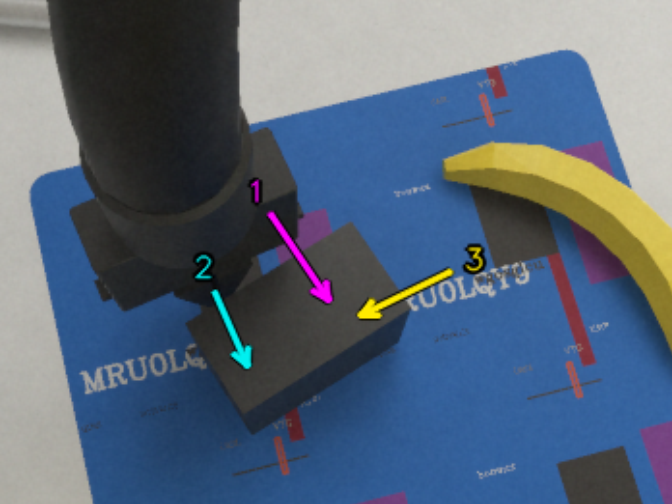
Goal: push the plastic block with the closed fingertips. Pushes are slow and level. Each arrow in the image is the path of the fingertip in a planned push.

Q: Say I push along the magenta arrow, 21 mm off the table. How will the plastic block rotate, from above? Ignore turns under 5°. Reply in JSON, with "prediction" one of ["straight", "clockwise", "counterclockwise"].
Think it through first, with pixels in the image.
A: The push goes from (270, 214) to (328, 299).
In the image, it goes mostly down.
The center of mass is at (299, 333). Projected to the push's height, it's at (299, 340).
The push's line passes right of the center of mass.
Pushing down, right of the center of mass, turns it clockwise.
Answer: {"prediction": "clockwise"}
